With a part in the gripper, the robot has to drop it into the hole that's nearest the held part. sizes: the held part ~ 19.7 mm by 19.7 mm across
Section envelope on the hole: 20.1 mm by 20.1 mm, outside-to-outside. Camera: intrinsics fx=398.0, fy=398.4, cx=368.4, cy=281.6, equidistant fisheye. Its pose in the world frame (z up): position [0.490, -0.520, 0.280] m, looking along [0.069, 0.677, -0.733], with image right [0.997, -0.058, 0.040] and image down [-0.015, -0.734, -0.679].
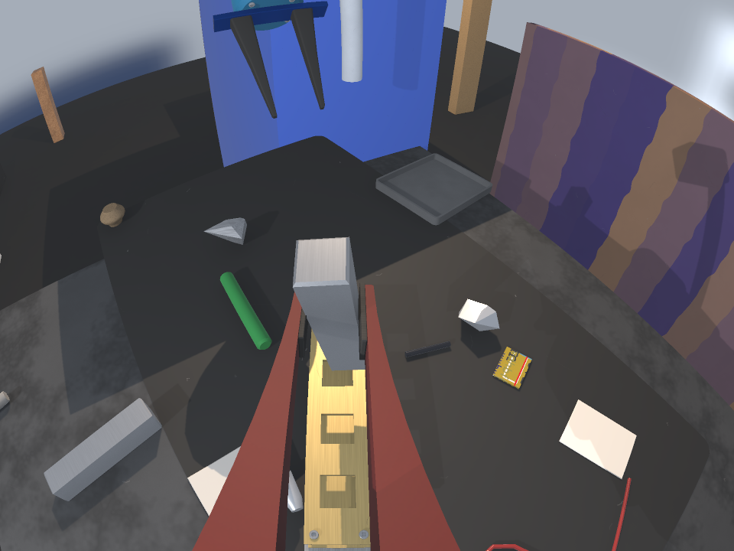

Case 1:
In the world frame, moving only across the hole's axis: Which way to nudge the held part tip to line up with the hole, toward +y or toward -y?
+y
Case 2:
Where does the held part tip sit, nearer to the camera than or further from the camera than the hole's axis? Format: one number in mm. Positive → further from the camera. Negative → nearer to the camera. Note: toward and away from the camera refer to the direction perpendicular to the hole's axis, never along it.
-6
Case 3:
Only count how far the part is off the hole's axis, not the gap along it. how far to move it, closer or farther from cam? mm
farther, 6 mm
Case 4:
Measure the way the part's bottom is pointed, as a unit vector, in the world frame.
[0.10, 0.23, -0.97]
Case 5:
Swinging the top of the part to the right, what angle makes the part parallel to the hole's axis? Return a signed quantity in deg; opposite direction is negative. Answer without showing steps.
6
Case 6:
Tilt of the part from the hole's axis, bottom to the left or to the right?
right
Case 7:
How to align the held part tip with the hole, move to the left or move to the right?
left
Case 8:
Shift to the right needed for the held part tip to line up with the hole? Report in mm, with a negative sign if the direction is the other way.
-7
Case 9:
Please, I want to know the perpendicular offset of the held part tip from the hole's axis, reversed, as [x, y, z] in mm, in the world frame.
[-7.3, 6.2, 0.0]
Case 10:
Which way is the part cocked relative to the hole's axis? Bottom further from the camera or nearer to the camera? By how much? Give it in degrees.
further, 13°
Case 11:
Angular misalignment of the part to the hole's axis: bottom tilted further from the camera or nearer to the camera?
further
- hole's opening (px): [337, 372]
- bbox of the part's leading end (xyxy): [334, 339, 364, 369]
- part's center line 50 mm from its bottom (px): [338, 320]
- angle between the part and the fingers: 69°
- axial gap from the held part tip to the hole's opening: 32 mm
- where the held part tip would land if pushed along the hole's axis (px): [349, 380]
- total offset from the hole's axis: 10 mm
